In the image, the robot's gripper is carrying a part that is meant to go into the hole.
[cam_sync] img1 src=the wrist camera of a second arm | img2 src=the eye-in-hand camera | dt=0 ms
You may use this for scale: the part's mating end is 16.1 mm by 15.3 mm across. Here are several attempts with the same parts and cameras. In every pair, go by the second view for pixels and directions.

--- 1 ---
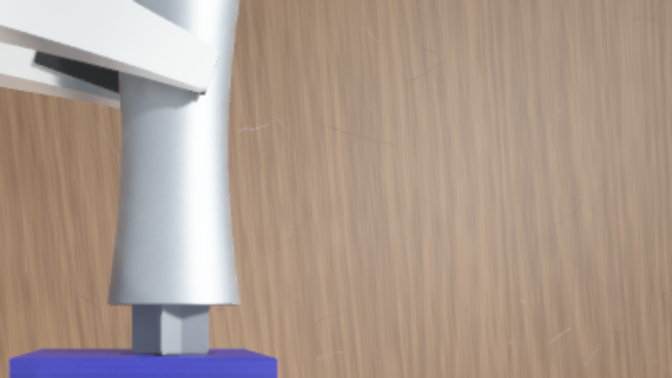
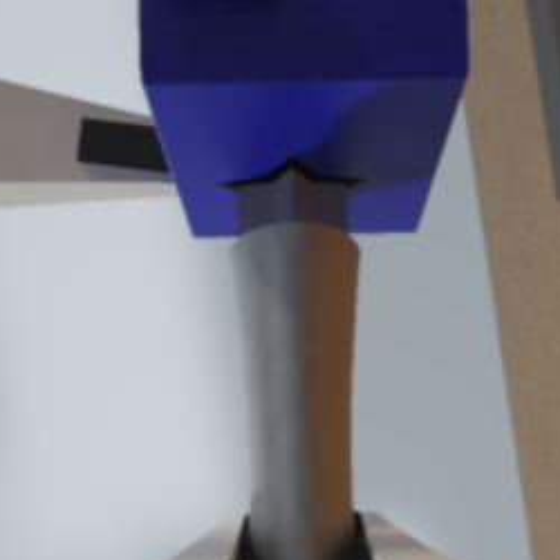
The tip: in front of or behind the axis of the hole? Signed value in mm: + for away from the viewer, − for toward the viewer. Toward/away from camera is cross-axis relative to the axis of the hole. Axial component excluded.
0.0
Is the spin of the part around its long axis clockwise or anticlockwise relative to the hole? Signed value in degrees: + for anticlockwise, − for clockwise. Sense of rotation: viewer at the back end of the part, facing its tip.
0
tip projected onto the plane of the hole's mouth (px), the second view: (292, 191)

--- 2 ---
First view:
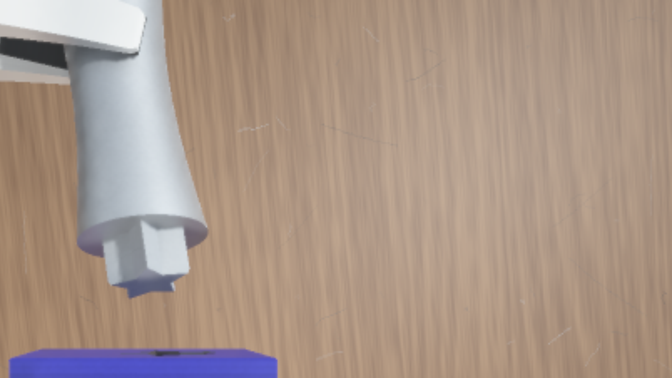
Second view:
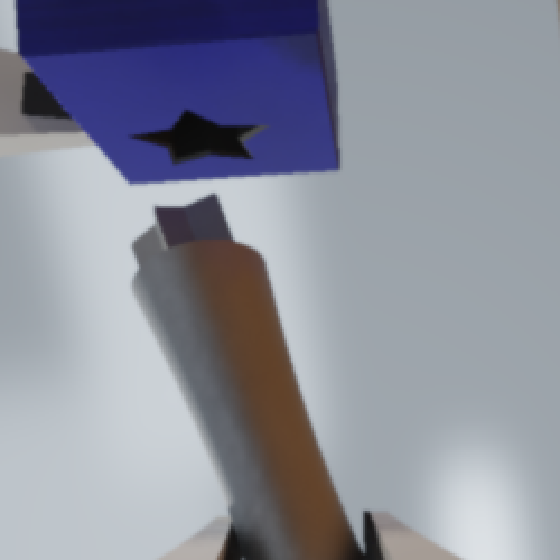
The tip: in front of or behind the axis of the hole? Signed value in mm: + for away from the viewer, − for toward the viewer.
-4.1
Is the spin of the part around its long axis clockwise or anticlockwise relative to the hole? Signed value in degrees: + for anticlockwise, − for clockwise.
16
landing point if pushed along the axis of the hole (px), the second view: (176, 129)

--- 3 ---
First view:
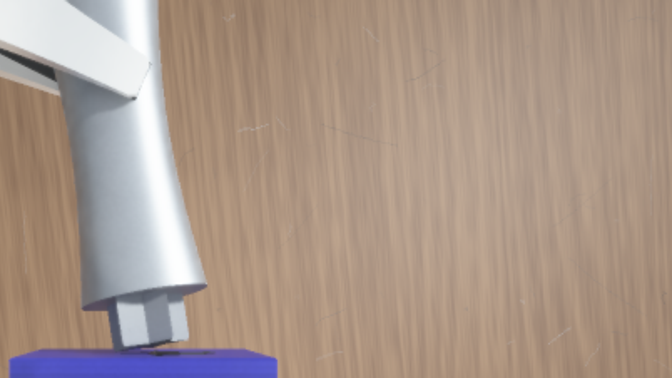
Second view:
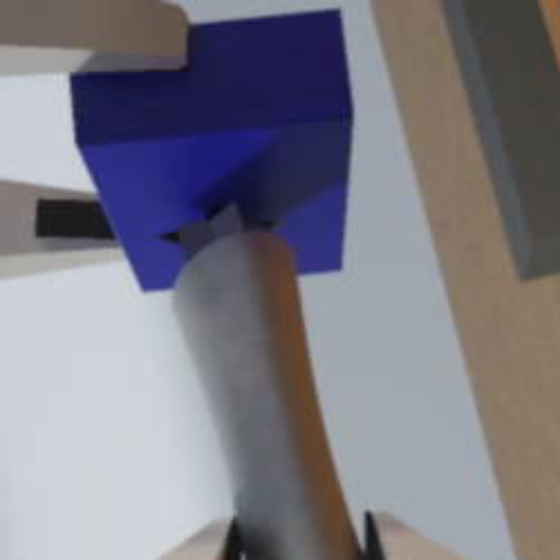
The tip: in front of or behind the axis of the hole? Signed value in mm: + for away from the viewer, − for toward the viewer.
-4.6
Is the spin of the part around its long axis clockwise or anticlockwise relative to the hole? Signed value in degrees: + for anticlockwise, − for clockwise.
-22
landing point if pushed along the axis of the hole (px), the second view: (219, 225)

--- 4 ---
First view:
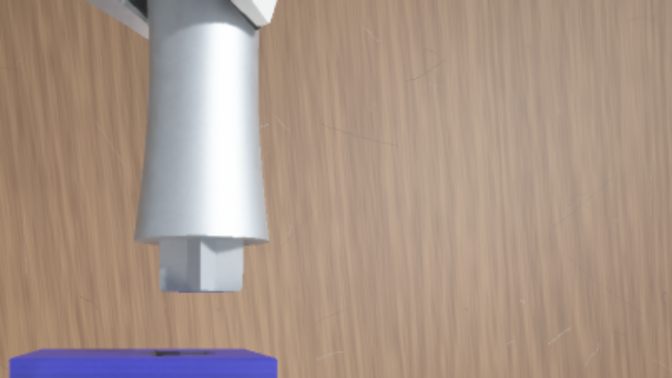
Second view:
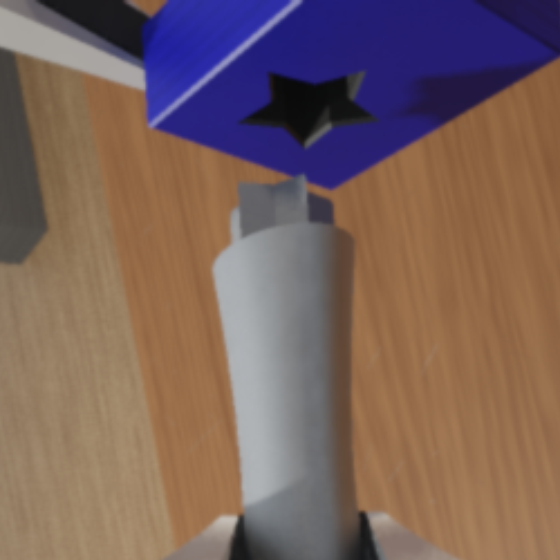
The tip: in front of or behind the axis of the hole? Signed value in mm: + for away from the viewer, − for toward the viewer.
1.9
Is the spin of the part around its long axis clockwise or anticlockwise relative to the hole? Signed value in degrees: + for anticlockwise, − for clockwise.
12
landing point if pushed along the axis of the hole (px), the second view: (273, 118)

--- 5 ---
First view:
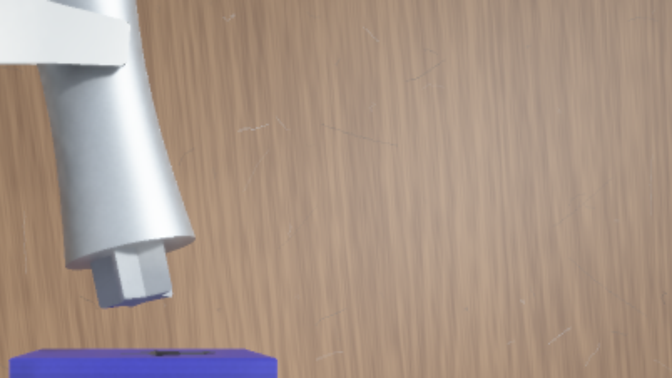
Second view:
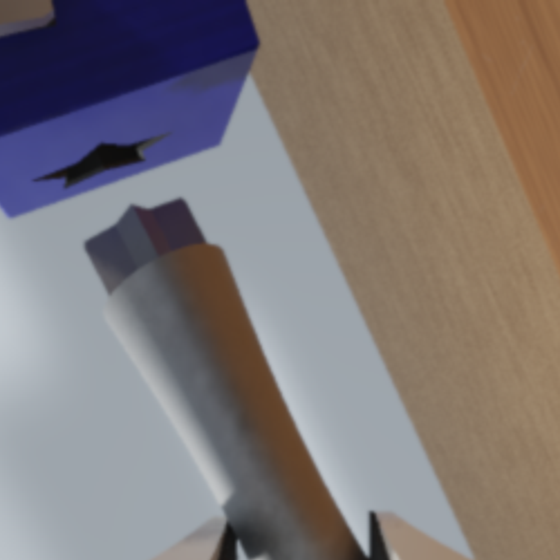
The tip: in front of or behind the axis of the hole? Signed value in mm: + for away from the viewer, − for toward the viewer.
-6.8
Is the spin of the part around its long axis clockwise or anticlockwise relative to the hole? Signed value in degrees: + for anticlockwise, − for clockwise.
-3
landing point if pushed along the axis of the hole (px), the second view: (104, 150)

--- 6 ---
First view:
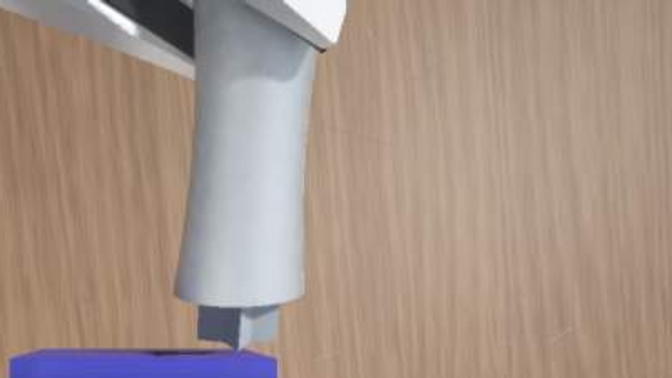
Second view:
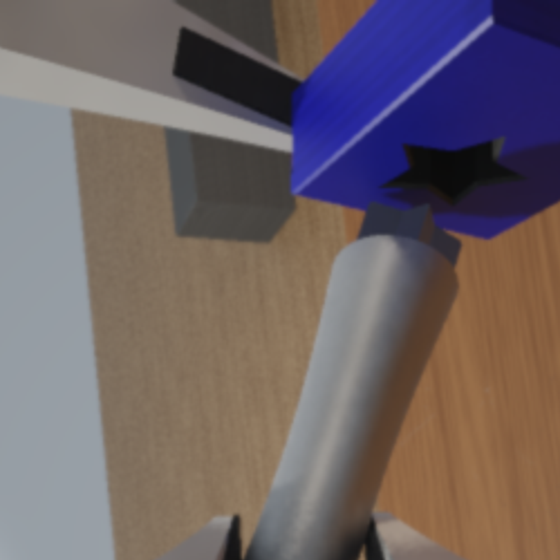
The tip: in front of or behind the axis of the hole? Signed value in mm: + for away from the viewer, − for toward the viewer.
11.5
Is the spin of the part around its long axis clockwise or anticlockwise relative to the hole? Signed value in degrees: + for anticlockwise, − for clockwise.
15
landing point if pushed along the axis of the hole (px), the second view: (411, 207)
